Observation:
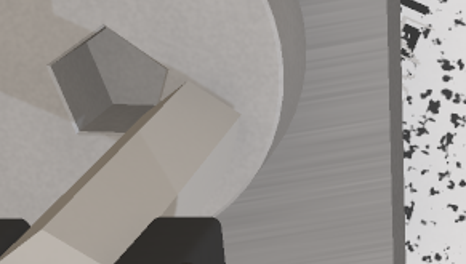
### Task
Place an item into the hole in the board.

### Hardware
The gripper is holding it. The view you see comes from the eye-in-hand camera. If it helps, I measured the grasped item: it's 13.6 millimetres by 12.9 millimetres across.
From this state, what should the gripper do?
Roll the item 2 degrees clockwise, as seen from its tail end. Shift the item 11.6 mm to the left and 5.7 mm toward the top of the picture. Then guide it straight in.
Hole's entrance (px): (109, 86)
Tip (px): (194, 129)
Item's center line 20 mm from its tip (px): (149, 181)
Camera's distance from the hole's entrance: 20.3 cm
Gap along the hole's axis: 1.8 mm
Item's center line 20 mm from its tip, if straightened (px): (147, 177)
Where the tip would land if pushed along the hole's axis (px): (197, 126)
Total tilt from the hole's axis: 2 degrees
